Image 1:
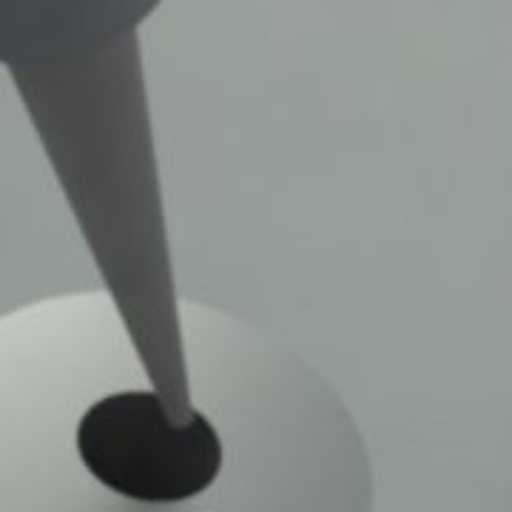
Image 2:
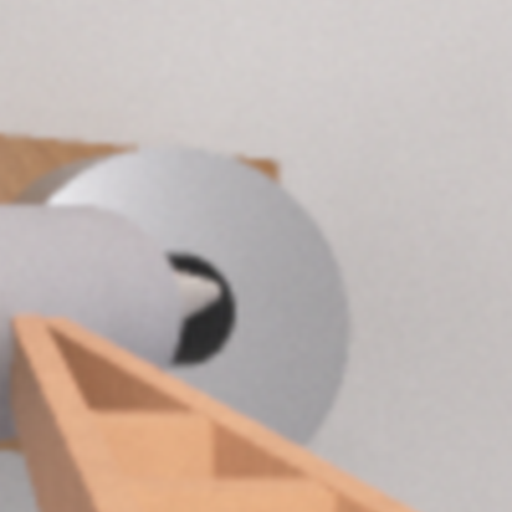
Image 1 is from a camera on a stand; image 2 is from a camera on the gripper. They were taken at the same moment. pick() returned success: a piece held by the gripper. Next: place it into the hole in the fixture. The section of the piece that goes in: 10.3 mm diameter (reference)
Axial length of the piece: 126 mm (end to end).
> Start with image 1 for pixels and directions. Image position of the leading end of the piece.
(180, 418)
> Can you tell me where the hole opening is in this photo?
(149, 445)
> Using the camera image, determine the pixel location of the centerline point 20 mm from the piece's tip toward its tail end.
(135, 264)
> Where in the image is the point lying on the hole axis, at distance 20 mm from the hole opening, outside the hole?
(194, 268)
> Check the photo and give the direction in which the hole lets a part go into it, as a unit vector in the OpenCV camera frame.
[-0.22, 0.58, 0.78]
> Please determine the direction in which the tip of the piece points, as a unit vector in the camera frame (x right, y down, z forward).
[0.13, 0.48, 0.87]
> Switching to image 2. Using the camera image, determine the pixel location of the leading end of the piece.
(210, 291)
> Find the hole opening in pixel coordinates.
(179, 309)
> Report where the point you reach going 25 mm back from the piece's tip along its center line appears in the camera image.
(154, 298)
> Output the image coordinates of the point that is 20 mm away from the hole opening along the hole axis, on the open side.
(208, 317)
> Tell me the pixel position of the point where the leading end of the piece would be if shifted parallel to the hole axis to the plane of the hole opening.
(209, 290)
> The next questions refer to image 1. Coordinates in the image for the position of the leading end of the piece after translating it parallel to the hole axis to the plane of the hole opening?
(179, 422)
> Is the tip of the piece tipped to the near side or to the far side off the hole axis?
Far side
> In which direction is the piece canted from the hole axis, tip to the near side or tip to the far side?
Far side
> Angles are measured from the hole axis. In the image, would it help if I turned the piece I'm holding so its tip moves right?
No
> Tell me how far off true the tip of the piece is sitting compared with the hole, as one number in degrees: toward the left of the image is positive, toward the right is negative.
-18°
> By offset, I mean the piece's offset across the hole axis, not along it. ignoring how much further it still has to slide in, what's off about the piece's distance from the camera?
it's too far
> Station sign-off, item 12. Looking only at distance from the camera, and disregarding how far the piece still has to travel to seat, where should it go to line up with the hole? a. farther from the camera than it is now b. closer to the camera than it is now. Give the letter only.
b
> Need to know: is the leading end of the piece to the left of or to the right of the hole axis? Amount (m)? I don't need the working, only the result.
0.0018 m right
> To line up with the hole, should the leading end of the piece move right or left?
Left
